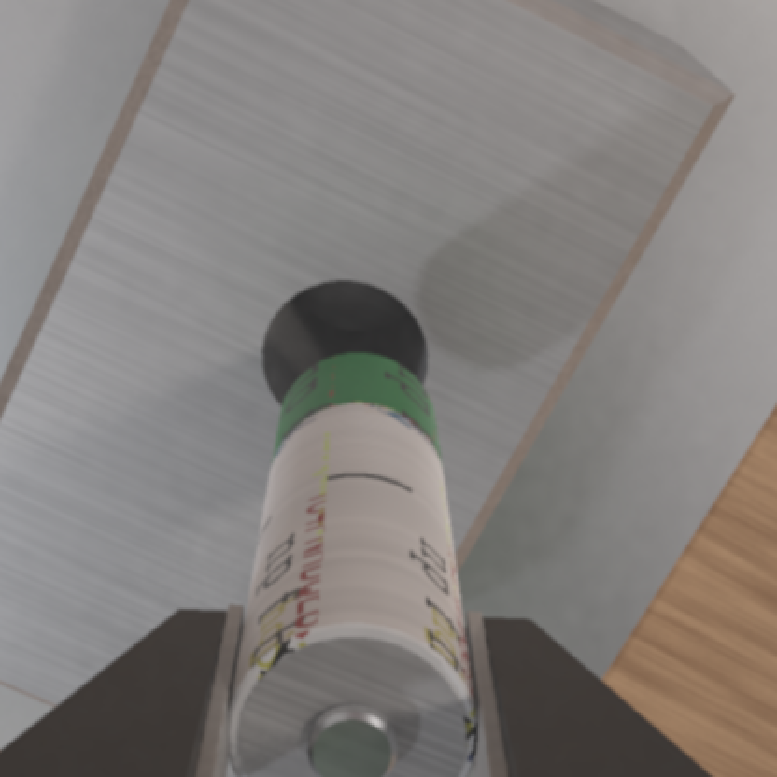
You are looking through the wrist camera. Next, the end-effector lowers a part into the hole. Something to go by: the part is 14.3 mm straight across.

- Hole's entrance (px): (344, 359)
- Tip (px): (357, 426)
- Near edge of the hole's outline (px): (354, 281)
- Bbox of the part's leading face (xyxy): [279, 351, 435, 499]
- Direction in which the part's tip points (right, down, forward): [-0.02, -0.24, 0.97]
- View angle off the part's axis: 20.7°
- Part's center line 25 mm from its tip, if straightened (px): (342, 565)
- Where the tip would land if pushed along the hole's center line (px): (362, 378)

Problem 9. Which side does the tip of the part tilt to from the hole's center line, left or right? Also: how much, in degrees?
1.8° left

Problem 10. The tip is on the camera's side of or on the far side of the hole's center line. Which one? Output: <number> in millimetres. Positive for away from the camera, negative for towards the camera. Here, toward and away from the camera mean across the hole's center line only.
2

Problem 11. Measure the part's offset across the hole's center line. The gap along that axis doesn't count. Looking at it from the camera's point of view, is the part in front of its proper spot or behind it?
behind

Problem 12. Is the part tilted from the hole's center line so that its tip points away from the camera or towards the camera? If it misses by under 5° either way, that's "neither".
neither

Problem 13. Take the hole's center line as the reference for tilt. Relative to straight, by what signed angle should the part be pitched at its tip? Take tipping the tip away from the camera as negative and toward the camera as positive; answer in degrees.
+3.8°
